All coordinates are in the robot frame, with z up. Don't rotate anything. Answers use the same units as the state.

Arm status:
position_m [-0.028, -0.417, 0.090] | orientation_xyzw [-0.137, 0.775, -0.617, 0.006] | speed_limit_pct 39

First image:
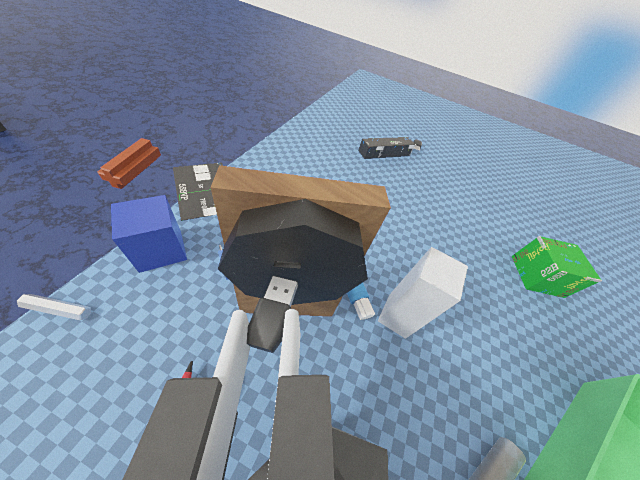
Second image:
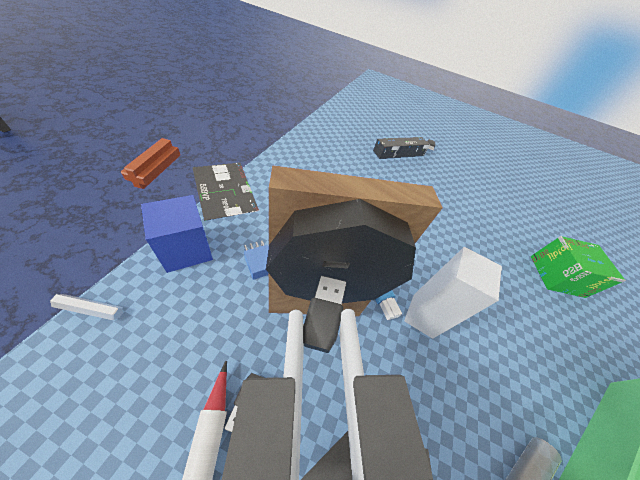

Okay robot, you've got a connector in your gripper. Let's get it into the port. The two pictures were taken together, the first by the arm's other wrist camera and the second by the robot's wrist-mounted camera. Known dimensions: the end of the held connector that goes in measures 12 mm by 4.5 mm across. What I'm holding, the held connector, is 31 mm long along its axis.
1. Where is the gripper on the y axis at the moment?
-0.417
